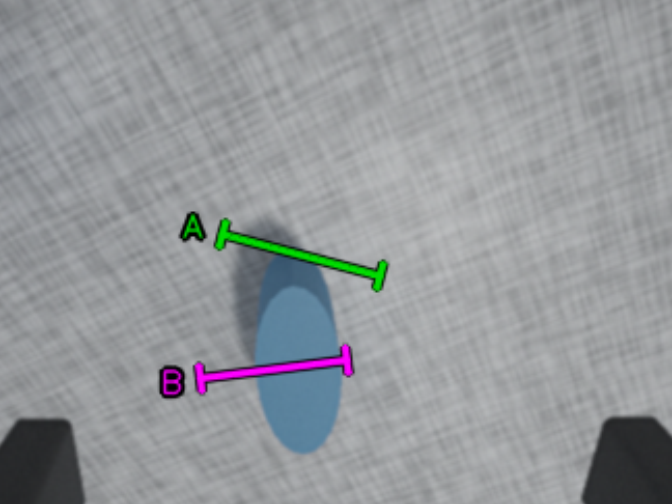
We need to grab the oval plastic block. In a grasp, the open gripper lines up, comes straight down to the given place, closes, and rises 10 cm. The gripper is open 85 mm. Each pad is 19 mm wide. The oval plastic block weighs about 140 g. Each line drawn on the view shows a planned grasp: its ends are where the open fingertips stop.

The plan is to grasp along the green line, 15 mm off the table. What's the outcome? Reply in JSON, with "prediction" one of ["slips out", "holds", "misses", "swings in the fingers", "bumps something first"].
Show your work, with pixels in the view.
Open fingertips: (222, 234) and (380, 275)
Way in: clear.
The fingers overlap it by 30 mm from their tips.
They meet a corner or a slope.
That's too steep for friction to hold.
Answer: {"prediction": "slips out"}
